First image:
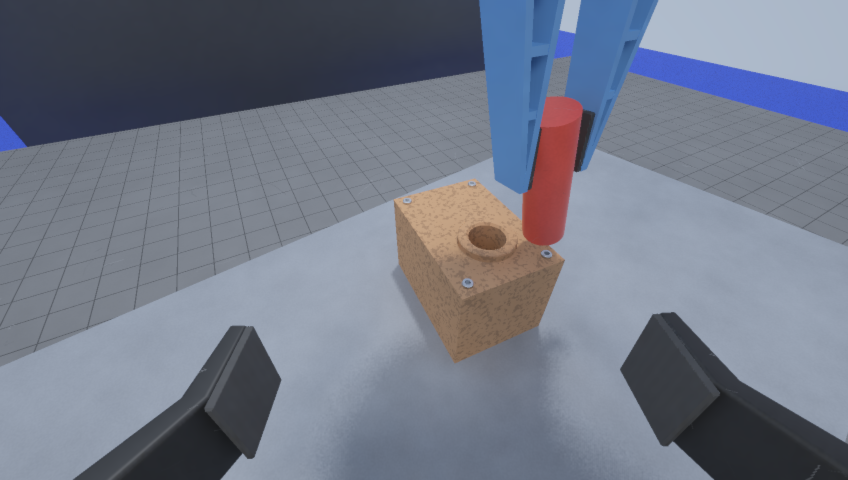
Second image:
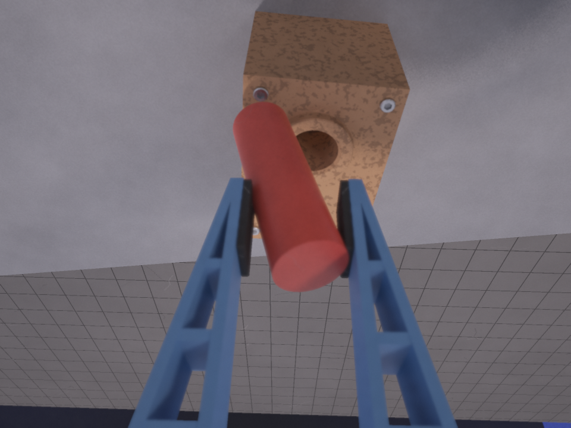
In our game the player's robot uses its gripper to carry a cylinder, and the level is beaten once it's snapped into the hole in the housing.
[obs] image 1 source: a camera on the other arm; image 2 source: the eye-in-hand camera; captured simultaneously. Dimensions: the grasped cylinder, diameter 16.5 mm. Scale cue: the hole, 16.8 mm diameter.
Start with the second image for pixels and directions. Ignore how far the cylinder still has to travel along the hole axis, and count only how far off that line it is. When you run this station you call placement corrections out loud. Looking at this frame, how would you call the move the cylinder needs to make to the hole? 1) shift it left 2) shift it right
2
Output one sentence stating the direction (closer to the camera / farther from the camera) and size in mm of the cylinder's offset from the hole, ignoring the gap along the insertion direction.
The cylinder is 14.6 mm closer to the camera.
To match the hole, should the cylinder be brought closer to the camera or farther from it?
Farther
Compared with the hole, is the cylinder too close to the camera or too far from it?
Too close
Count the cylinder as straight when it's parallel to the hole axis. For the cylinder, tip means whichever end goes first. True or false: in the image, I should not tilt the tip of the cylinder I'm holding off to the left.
True
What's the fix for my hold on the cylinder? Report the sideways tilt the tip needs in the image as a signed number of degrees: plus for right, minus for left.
15°
